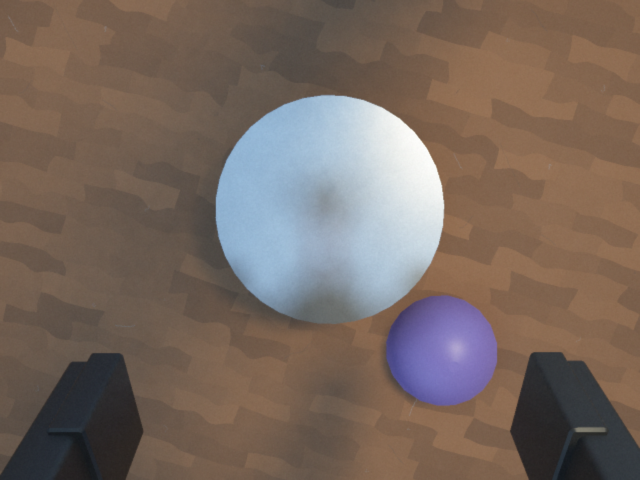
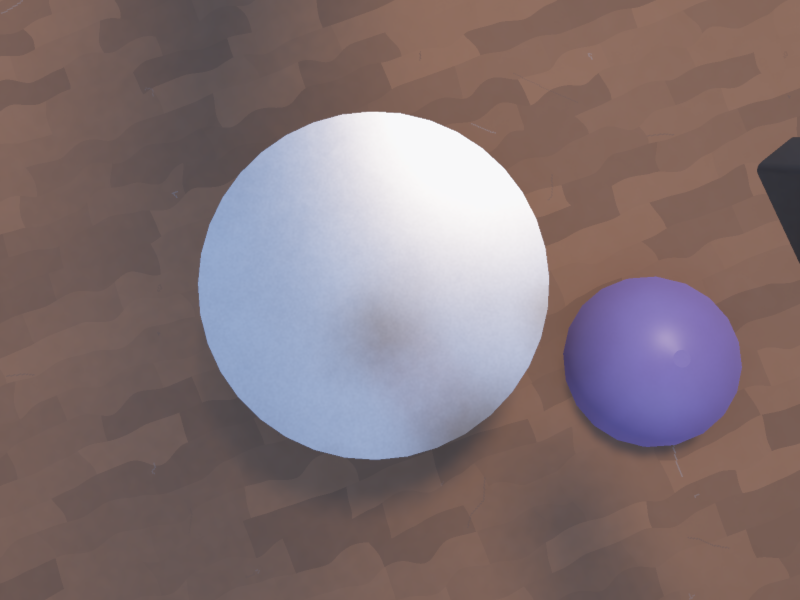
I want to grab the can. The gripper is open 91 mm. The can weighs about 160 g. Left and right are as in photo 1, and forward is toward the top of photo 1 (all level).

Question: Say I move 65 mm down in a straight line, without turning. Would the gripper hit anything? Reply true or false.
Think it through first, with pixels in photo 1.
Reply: Path of the gripper's tip: (325, 393) to (325, 325)
Height above the table: 106 mm to 41 mm
Nothing is in the way.
Answer: false
